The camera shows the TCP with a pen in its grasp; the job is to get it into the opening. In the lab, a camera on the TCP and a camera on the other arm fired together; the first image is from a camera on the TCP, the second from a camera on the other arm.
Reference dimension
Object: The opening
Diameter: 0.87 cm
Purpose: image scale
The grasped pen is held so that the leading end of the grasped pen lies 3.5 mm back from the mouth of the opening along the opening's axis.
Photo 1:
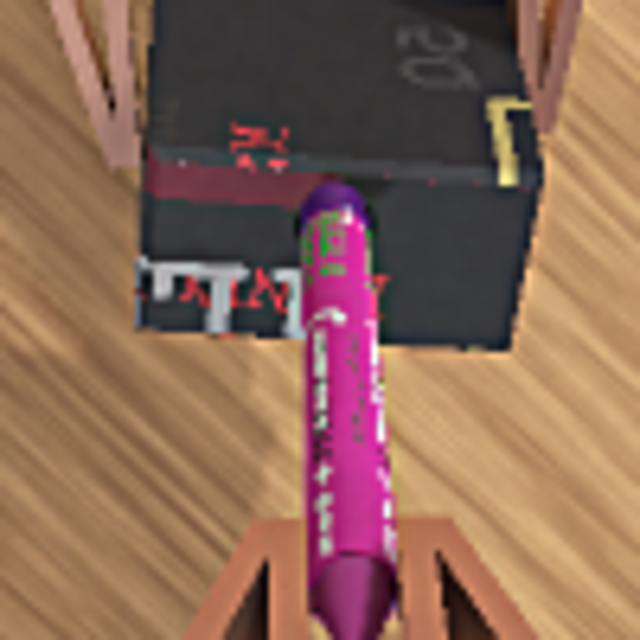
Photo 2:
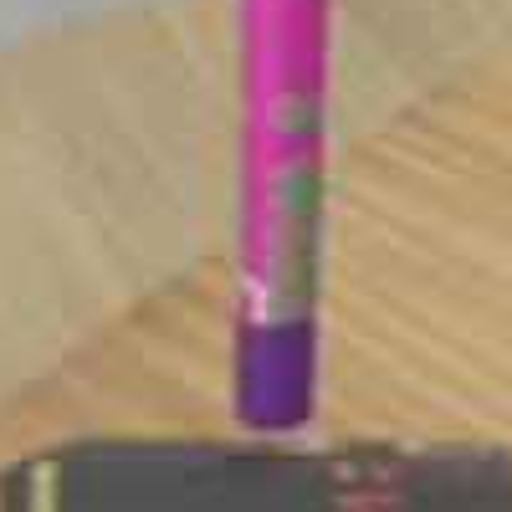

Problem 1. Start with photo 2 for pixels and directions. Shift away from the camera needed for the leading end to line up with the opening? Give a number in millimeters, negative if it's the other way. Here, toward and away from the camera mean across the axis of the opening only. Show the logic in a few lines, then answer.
Photo 2: leading end at (273, 422), opening at (269, 457)
Photo 1: leading end at (333, 210), opening at (335, 225)
Let g be the gap along the axis, d the offset away from photo 2's camera, and s the offset to the right in photo 2
s ≈ 0.3 mm
In photo 2 it looks 3.0 mm out along the axis: 0.99 g + 0.1 d = 3.0
In photo 1 it looks -1.7 mm out along the axis: 0.57 g + 0.82 d - 0.04 s = -1.7
Solving: g = 3.5 mm, d = -4.5 mm
Answer: 4.5
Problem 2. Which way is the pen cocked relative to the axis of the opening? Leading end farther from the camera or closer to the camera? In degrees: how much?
15° farther
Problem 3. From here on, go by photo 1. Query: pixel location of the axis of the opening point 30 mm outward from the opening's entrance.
(349, 397)
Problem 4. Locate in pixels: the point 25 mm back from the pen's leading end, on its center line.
(337, 294)
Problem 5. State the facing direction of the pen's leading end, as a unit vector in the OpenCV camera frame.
[0.01, -0.33, 0.94]
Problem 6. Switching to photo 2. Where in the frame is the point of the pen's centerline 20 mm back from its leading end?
(279, 190)
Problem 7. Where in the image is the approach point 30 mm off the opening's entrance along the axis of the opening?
(270, 109)
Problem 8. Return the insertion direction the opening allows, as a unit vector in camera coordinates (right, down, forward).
[0.00, 0.99, 0.11]
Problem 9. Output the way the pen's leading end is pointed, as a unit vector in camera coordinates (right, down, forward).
[-0.01, 0.93, 0.37]
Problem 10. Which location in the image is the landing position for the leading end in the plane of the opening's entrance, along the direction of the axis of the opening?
(272, 462)
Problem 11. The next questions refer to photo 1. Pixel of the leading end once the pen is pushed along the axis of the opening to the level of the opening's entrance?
(332, 192)
